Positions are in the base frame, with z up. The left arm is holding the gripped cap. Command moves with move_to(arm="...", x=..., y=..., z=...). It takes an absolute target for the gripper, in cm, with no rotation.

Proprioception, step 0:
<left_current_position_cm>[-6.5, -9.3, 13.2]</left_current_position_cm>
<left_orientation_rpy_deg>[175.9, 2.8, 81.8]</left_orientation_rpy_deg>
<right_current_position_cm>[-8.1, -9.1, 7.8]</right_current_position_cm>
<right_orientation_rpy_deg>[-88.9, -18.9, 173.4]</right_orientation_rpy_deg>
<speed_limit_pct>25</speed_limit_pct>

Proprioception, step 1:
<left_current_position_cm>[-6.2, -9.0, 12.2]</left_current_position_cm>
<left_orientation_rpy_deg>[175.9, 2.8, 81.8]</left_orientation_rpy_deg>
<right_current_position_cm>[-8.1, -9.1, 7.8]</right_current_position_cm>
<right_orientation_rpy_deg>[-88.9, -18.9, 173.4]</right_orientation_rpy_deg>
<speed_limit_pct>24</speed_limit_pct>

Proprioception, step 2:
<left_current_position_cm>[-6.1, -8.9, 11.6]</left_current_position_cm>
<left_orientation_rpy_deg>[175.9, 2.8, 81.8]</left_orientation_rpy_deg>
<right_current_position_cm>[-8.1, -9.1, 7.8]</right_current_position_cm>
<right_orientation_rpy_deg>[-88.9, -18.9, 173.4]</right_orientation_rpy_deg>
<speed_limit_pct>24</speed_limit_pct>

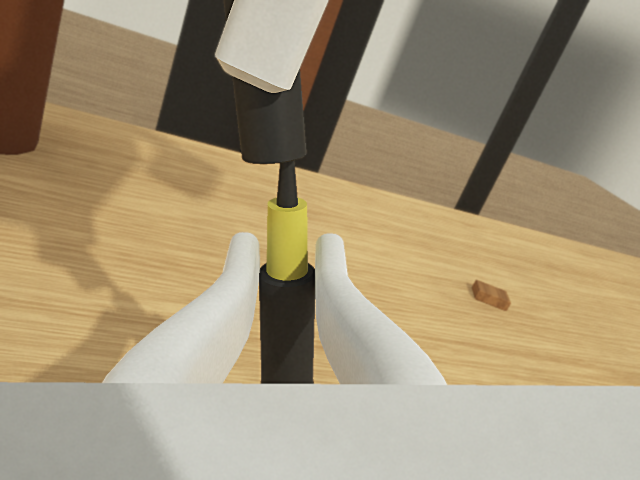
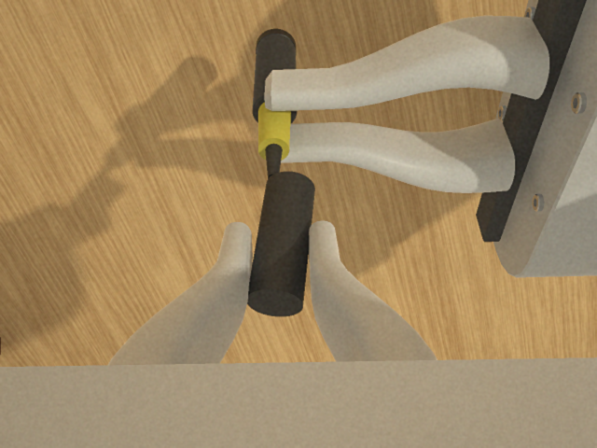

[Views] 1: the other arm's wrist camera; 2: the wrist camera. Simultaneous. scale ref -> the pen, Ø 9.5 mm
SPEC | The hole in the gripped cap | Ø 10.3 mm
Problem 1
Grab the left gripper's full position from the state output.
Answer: [-6.1, -8.9, 11.6]
